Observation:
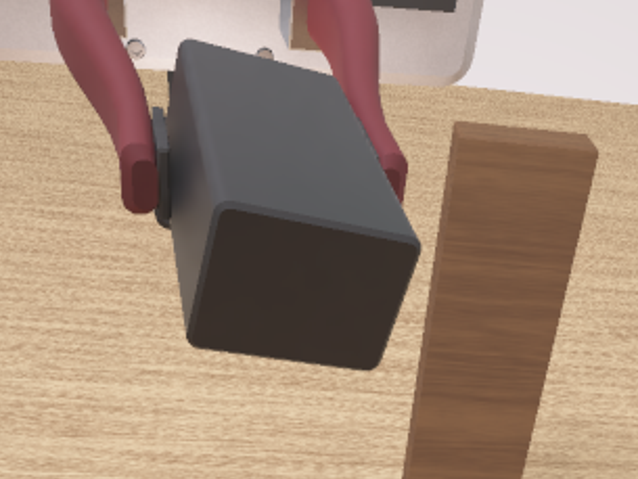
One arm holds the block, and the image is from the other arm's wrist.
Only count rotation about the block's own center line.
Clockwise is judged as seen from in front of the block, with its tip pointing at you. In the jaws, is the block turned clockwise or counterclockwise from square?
clockwise

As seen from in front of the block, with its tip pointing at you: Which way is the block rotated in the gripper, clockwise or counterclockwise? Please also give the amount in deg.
clockwise, 11°

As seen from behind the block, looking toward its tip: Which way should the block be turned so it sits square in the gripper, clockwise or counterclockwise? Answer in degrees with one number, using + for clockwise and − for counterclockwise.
11
